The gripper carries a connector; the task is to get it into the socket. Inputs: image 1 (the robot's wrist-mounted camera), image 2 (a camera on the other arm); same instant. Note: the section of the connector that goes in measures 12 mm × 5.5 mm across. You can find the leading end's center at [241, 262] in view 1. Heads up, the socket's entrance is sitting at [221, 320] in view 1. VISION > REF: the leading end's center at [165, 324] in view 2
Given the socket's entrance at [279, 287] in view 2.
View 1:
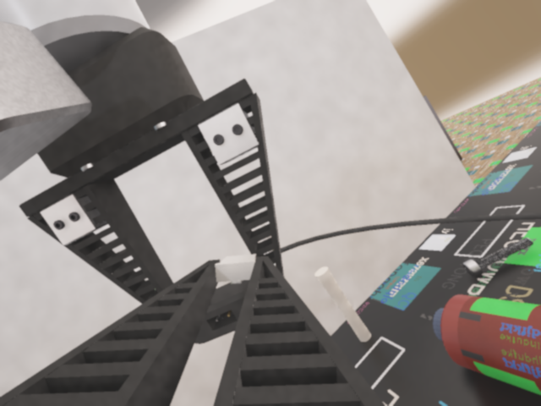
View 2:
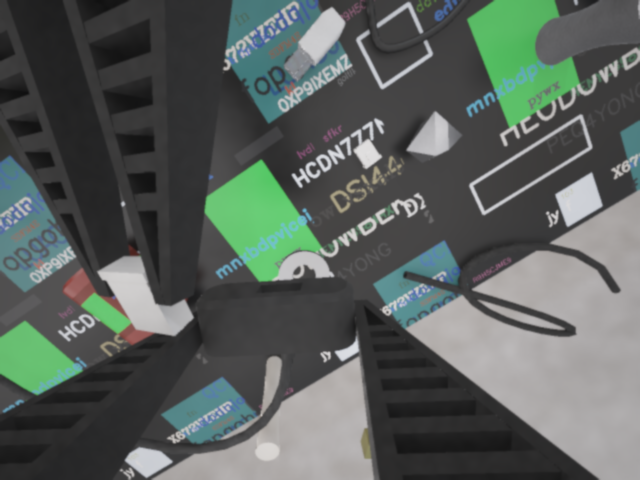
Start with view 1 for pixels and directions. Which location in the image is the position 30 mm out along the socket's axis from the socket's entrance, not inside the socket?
[200, 383]

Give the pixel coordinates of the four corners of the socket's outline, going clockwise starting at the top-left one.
[206, 320], [231, 309], [237, 320], [212, 330]

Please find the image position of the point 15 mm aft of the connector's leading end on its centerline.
[235, 271]

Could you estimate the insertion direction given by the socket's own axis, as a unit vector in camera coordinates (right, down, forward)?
[0.05, -0.23, 0.97]

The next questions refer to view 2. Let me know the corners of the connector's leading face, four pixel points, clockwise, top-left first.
[136, 330], [156, 313], [194, 318], [175, 336]

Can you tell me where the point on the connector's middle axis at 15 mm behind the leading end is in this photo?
[133, 266]

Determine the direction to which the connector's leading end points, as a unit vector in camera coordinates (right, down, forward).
[0.21, 0.88, 0.42]

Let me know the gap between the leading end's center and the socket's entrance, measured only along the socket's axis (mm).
1.6 mm

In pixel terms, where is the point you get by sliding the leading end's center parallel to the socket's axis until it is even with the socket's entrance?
[166, 330]

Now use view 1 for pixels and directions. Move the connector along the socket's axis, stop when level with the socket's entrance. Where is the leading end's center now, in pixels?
[242, 260]

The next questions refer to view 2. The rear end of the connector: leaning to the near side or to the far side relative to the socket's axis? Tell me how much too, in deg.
near side, 9°

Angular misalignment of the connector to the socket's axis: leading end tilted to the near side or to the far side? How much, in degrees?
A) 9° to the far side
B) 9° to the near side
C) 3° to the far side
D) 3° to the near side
A

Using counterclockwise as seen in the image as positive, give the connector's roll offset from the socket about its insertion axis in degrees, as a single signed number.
-21

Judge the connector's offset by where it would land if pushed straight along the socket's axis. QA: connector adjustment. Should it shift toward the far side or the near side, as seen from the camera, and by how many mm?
Far side, 11.4 mm

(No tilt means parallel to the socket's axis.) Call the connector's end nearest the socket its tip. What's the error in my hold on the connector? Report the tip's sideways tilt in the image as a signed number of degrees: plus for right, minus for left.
11°

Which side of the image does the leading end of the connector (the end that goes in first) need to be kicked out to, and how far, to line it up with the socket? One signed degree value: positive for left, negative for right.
11°

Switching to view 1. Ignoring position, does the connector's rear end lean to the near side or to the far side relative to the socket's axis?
near side
